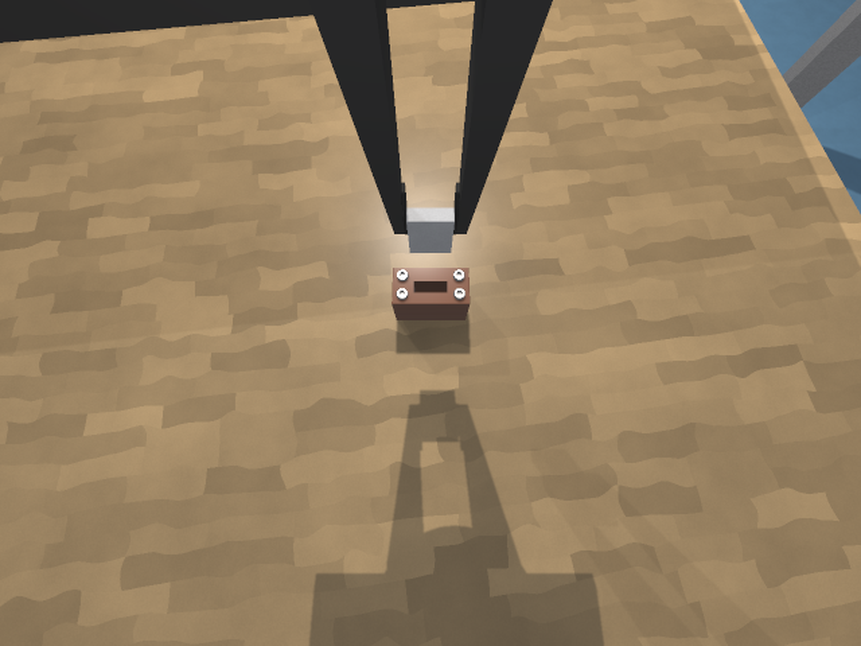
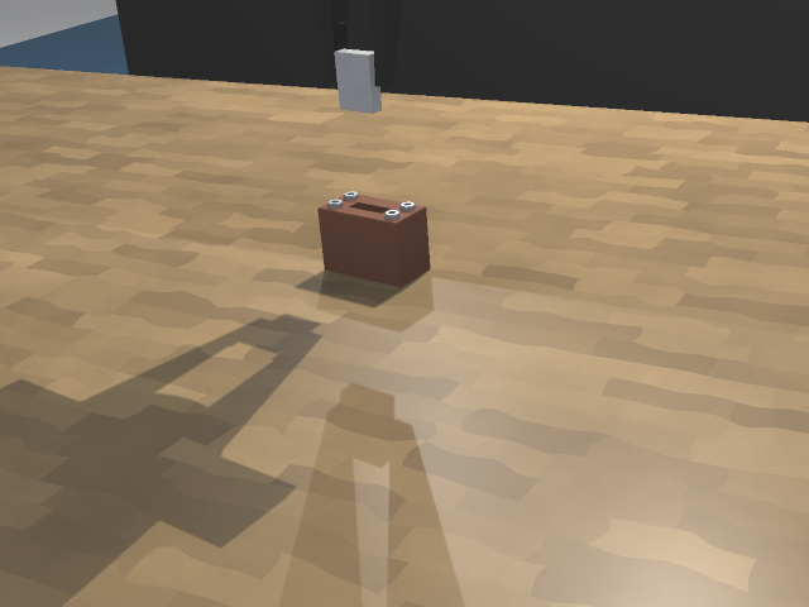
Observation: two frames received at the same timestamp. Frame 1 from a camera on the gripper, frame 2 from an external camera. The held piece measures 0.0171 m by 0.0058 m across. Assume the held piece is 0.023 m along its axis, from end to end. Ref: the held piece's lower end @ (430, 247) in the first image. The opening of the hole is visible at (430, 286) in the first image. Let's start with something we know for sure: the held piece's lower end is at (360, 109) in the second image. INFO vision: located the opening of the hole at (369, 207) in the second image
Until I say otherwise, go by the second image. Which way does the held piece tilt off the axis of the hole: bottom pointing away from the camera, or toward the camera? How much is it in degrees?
away, 0.1°

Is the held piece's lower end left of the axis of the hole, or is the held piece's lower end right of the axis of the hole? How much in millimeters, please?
0.0 mm

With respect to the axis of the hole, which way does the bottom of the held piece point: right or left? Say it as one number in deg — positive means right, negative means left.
-0.1
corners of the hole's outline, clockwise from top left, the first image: (414, 281), (447, 281), (447, 292), (413, 292)
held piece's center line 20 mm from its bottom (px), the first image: (430, 219)
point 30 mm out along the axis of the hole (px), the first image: (430, 260)
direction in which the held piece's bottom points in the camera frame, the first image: [0.00, 0.30, 0.95]
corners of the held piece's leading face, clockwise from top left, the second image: (339, 109), (348, 105), (382, 110), (373, 113)
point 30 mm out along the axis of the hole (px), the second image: (363, 138)
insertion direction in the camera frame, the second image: [0.07, 0.90, 0.42]
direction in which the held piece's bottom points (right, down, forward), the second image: [0.07, 0.90, 0.42]
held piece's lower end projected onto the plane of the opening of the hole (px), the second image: (369, 207)
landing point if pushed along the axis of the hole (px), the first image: (430, 286)
